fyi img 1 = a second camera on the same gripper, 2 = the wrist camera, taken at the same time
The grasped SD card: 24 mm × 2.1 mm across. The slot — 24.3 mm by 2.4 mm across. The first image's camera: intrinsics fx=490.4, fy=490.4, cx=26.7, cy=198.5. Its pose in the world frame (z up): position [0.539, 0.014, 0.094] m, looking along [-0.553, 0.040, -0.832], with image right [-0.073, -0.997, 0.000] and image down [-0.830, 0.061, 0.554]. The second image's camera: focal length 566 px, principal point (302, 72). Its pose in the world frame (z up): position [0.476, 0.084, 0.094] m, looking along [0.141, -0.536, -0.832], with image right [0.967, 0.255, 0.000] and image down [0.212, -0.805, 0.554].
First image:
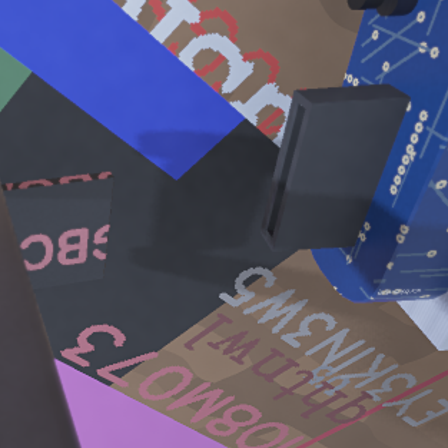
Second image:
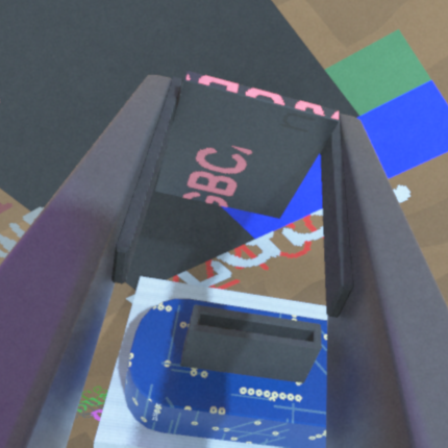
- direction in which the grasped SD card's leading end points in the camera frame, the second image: [-0.31, 0.65, 0.69]
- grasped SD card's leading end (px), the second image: (219, 201)
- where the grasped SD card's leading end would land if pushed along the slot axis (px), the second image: (197, 288)

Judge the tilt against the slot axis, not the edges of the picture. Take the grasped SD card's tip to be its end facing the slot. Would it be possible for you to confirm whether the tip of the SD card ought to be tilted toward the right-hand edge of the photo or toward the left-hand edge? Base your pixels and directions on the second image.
It ought to be tilted toward the right-hand edge.

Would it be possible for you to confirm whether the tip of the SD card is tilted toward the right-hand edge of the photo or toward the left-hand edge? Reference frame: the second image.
It is tilted toward the left-hand edge.
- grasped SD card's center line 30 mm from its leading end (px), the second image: (261, 103)
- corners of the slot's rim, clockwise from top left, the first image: (296, 103), (304, 109), (270, 238), (265, 230)
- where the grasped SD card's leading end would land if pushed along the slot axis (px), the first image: (251, 219)
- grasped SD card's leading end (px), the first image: (107, 228)
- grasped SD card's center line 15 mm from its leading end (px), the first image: (31, 238)
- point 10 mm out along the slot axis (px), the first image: (220, 179)
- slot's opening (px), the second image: (257, 326)

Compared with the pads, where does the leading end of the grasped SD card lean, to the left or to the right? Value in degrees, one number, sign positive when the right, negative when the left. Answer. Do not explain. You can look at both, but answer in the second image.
-4

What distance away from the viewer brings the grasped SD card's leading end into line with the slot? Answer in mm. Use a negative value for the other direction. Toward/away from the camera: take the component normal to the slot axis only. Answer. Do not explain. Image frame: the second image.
-4

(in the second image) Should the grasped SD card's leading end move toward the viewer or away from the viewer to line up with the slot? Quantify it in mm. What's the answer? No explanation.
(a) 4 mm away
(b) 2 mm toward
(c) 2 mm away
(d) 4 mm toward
d

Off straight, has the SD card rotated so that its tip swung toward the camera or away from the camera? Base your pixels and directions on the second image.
Away from the camera
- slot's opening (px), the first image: (282, 176)

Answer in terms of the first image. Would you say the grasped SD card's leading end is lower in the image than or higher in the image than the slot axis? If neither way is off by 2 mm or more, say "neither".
lower

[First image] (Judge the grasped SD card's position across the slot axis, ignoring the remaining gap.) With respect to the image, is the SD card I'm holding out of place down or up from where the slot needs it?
down

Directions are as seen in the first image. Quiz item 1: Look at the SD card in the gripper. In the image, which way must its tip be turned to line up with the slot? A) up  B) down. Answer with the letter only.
B
